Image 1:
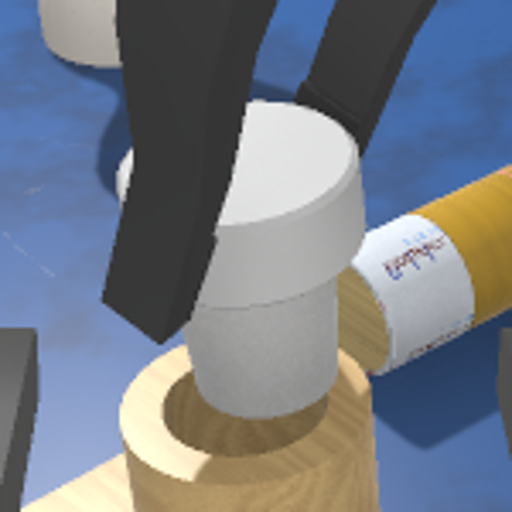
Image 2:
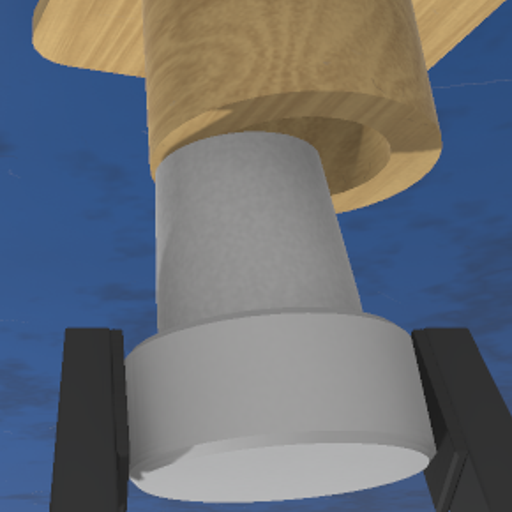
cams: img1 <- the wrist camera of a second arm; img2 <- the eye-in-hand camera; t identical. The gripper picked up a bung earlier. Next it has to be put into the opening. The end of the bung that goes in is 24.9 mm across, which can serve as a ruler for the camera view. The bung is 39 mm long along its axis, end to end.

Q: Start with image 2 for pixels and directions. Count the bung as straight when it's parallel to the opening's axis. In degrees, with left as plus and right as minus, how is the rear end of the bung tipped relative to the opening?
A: -2°

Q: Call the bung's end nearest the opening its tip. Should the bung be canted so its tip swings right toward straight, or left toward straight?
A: Right

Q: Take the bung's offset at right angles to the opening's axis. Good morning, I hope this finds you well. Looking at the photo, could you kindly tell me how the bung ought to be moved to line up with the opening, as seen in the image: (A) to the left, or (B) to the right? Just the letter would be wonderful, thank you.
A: B

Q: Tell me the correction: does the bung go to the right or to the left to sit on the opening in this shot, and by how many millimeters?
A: To the right, 7.5 millimeters

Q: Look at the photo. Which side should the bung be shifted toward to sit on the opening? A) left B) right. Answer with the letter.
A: B
